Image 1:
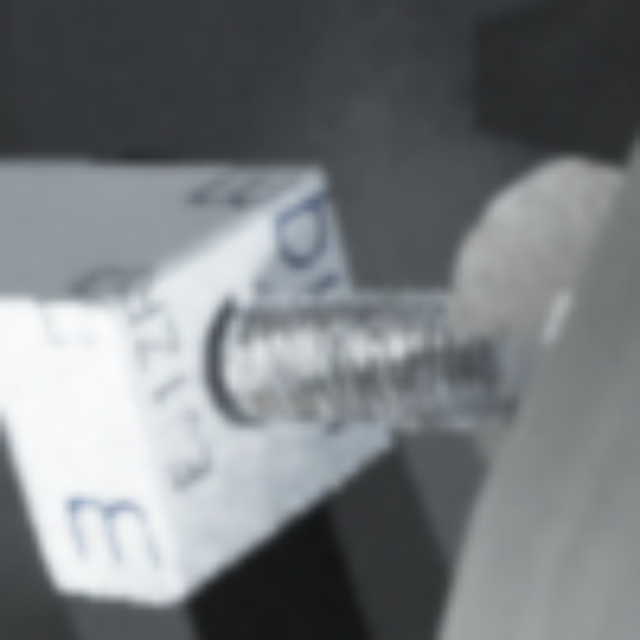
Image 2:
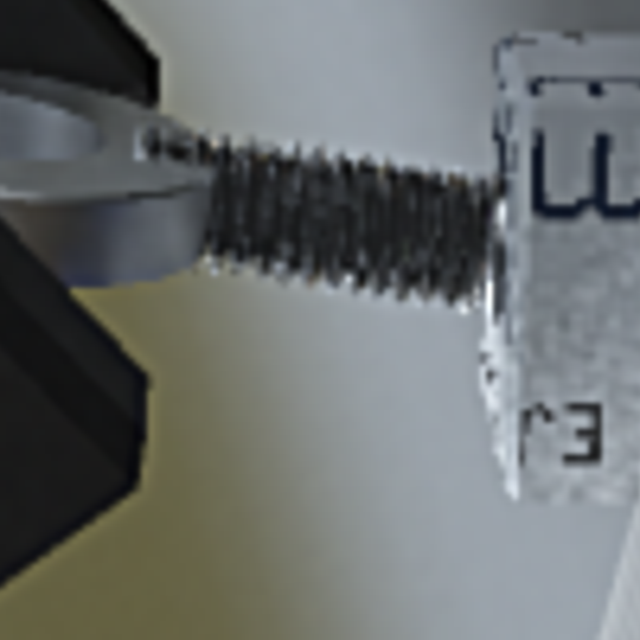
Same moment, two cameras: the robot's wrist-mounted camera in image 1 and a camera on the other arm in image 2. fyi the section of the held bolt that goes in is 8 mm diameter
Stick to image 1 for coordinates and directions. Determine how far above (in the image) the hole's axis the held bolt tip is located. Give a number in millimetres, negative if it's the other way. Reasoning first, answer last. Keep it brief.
Tip at (260, 356), hole at (252, 356)
Gap along the axis ≈ 0.7 mm
Pushed straight in, it lands at (252, 355)
Its miss has a component of 0.6 px up in the image
Scale that way ≈ 16.47 px/mm
Offset = 0.6 / 16.47 = 0.0 mm
=> 0.0
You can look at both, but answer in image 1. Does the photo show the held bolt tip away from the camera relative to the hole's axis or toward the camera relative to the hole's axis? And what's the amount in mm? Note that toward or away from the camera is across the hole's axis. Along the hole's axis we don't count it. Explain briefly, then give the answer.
Image 1: tip at (260, 356), hole at (252, 356)
Image 2: tip at (485, 244), hole at (498, 244)
Let g be the gap along the axis, d the offset away from image 1's camera, and s the offset downward in image 1
s ≈ 0.0 mm
In image 1 it looks 0.5 mm out along the axis: 0.73 g + 0.68 d = 0.5
In image 2 it looks 0.7 mm out along the axis: 1.0 g - 0.05 d - 0.06 s = 0.7
Solving: g = 0.7 mm, d = 0.0 mm
=> 0.0 mm
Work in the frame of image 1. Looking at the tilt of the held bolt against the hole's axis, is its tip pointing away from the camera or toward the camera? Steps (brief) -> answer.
Tip at (260, 356)
10 mm back along its center line: (399, 359)
If it were straight, that would be at (384, 365)
The difference has a component of 16.4 px away from the camera
At about 10.99 px/mm, that's 16.4 / 10.99 = 1.5 mm
Its rear end leans asin(1.5 / 10) = 9° that way, so its tip points toward the camera
=> toward
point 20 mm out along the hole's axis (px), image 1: (507, 375)
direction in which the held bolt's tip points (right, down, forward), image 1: [-0.87, 0.04, 0.49]
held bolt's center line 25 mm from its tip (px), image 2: (30, 174)
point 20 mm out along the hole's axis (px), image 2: (131, 240)
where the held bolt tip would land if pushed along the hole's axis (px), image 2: (498, 244)
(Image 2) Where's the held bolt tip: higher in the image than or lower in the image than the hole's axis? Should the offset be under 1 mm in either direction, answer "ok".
ok
